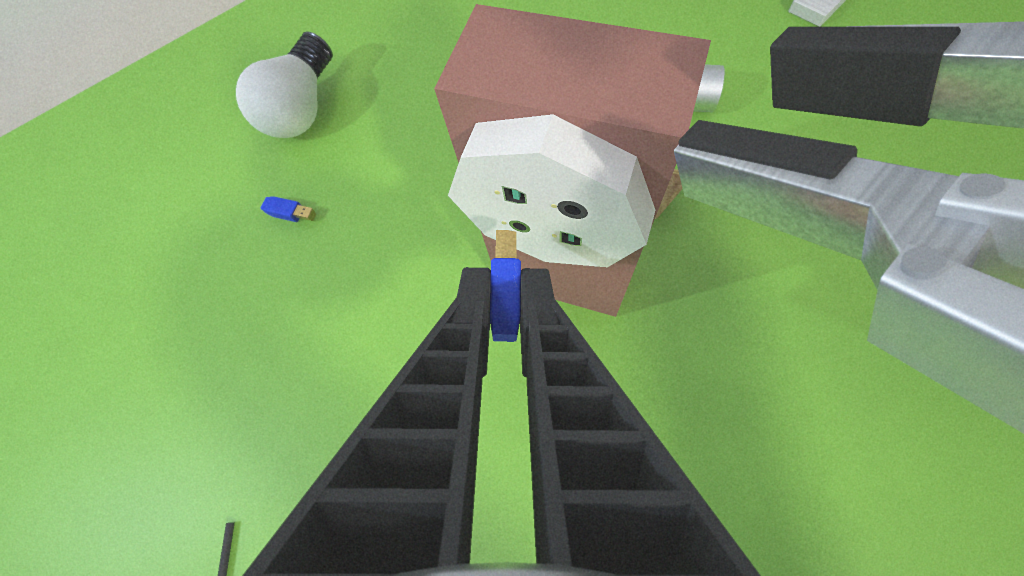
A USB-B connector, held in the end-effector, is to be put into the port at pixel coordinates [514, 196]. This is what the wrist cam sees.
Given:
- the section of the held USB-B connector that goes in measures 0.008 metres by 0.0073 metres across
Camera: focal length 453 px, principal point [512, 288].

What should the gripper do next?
Swing the USB-B connector's rear end 18 degrees left and 4 degrees farther from the camera, pivoting on its tip. Twist it 7 degrees counterclockwise, as seen from its rear end. Shift the USB-B connector 2.0 mm left and 8.9 mm closer to the camera. Then guide it straight in.

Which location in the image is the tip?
[506, 234]

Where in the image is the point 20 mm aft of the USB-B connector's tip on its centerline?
[505, 286]

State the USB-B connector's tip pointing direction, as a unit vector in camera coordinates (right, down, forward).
[0.01, -0.94, 0.34]

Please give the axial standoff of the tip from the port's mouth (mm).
11.0

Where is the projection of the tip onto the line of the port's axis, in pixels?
[504, 222]

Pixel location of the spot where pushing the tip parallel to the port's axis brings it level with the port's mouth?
[515, 209]
